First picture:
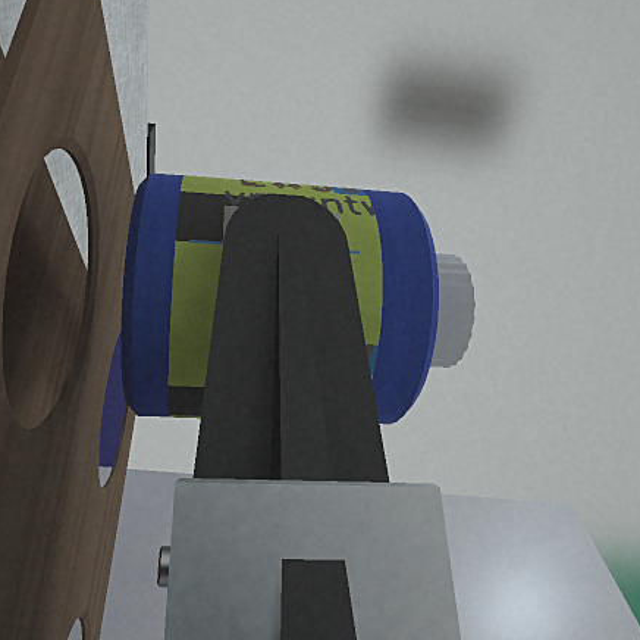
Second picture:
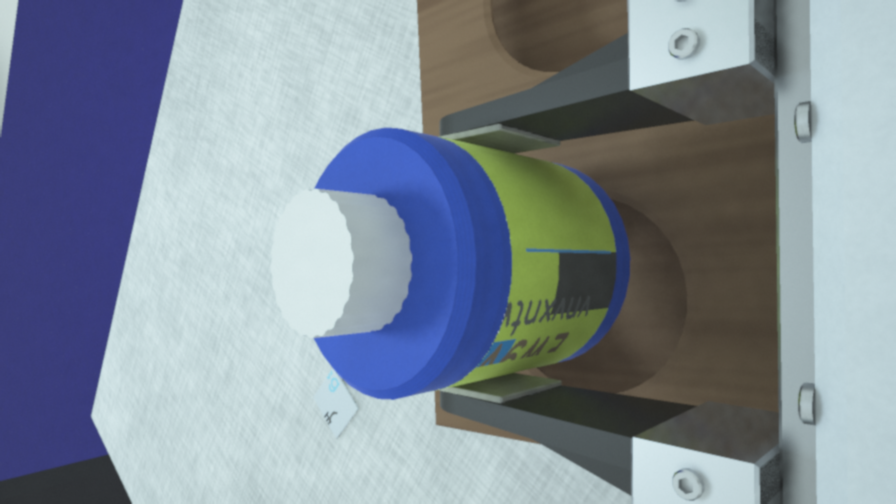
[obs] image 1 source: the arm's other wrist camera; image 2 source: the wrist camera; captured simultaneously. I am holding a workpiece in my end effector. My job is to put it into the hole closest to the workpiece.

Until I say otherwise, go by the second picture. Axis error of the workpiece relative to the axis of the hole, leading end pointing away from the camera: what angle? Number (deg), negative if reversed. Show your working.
Leading end at (541,262)
50 mm back along its center line: (388,263)
If it were straight, that would be at (398,267)
The difference has a component of 10.6 px away from the camera
At about 3.76 px/mm, that's 10.6 / 3.76 = 2.8 mm
Its tail end leans asin(2.8 / 50) = 3° that way, so its leading end points towards the camera
So: -3

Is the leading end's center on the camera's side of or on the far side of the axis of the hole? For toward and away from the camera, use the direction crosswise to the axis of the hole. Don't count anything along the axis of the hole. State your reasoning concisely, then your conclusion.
The second picture: leading end at (541,262), hole at (584,295)
The first picture: leading end at (137,293), hole at (62,289)
Let g be the gap along the axis, d the offset away from the second picture's camera, and s the offset downward in the second picture
s ≈ -9.2 mm
In the second picture it looks 9.1 mm out along the axis: 0.46 g + 0.89 d + 0.06 s = 9.1
In the first picture it looks 14.7 mm out along the axis: 0.96 g + 0.1 d - 0.25 s = 14.7
Solving: g = 12.5 mm, d = 4.4 mm
So: far side

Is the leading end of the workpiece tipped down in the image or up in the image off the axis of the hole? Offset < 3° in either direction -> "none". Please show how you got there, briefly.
Leading end at (541,262)
50 mm back along its center line: (388,263)
If it were straight, that would be at (398,267)
The difference has a component of 5.6 px up in the image
At about 5.37 px/mm, that's 5.6 / 5.37 = 1.0 mm
Its tail end leans asin(1.0 / 50) = 1° that way, so its leading end points down in the image
So: none
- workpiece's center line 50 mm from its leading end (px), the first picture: (372,306)
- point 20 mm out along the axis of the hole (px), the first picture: (169,300)
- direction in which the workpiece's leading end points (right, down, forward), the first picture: [-0.99, -0.06, -0.11]
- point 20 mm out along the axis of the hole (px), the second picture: (544,300)
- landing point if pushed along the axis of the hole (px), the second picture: (565,261)
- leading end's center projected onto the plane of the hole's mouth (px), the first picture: (77,287)
